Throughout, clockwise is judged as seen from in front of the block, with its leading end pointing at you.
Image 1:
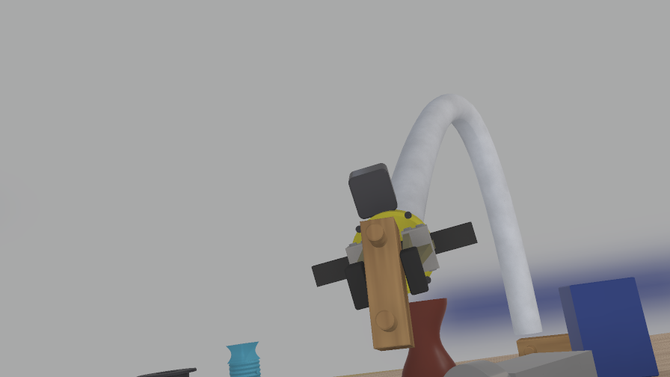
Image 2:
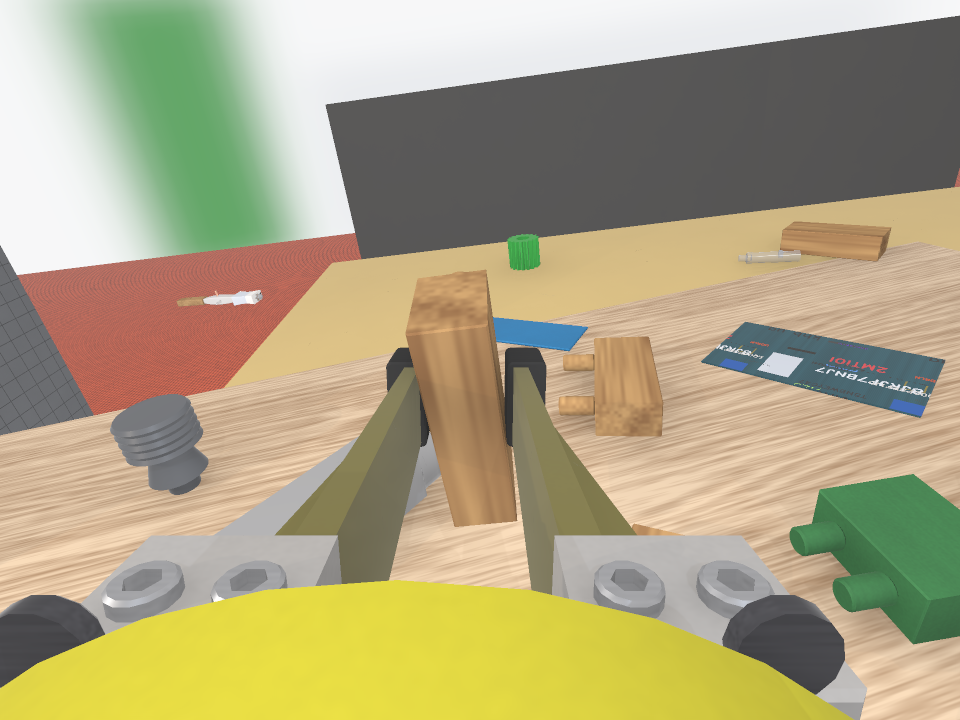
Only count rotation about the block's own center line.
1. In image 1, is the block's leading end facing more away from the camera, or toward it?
toward
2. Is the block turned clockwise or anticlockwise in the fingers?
clockwise
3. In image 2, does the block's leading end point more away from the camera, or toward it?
away
